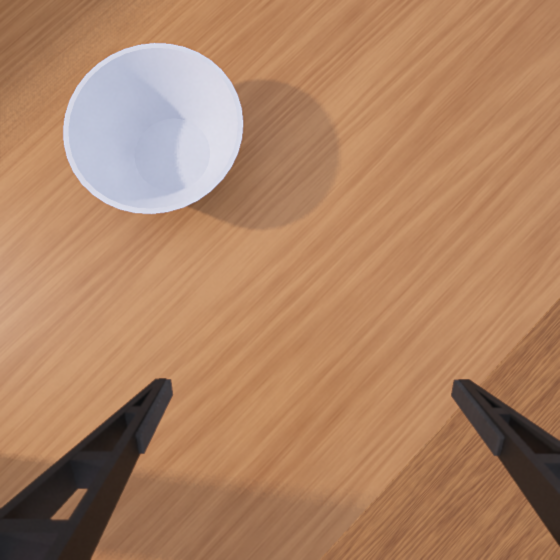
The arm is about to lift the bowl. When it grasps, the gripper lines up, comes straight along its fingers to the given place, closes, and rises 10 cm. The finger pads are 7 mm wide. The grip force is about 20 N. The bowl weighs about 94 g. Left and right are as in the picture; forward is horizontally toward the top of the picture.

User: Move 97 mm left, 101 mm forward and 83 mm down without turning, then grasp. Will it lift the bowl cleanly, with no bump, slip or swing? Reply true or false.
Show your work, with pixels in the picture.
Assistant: Open fingertips: (73, 205) and (234, 204)
Their height above the table: 42 mm
Way in: clear.
The fingers overlap it by 4 mm from their tips.
They meet a corner or a slope.
That's too steep for friction to hold.
Answer: false

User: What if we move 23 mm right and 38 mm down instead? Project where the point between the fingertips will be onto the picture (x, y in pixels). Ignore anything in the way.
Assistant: (352, 371)

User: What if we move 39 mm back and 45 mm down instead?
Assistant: (305, 448)

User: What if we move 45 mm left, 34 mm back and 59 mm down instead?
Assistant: (220, 429)

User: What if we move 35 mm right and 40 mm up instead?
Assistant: (454, 417)

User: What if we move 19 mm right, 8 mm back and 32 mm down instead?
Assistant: (345, 390)

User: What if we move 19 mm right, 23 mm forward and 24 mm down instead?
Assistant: (348, 325)

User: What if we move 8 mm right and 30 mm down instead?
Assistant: (322, 374)
